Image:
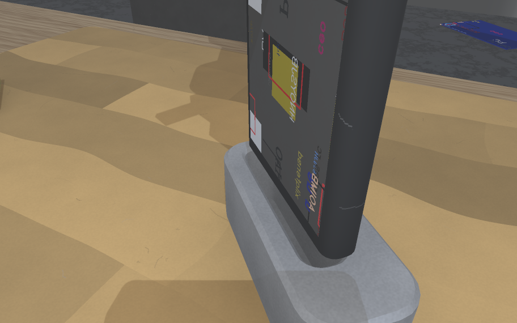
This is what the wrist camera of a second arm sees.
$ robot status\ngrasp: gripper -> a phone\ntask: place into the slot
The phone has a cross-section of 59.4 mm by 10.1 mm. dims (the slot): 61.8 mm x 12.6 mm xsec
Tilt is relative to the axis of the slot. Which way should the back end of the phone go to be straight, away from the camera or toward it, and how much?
Away from the camera, 3 degrees.
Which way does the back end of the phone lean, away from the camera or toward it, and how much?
Toward the camera, 3 degrees.
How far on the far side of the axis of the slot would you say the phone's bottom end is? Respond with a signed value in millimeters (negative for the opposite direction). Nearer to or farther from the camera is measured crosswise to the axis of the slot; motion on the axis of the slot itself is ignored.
-4.7
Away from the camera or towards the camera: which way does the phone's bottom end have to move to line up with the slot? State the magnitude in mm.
4.7 mm away
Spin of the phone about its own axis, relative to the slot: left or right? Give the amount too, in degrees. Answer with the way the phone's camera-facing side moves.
3° right
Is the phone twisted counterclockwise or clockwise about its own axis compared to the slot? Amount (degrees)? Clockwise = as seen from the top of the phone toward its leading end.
3° counterclockwise
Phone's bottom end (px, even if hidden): (294,188)
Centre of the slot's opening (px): (287,194)
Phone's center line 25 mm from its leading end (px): (298,117)
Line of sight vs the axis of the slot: 52°
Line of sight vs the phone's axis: 50°
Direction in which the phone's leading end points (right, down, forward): [-0.01, 0.80, 0.60]
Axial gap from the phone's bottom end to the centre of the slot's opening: 6.2 mm
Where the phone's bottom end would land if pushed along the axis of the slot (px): (292,204)
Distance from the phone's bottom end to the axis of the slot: 5.2 mm
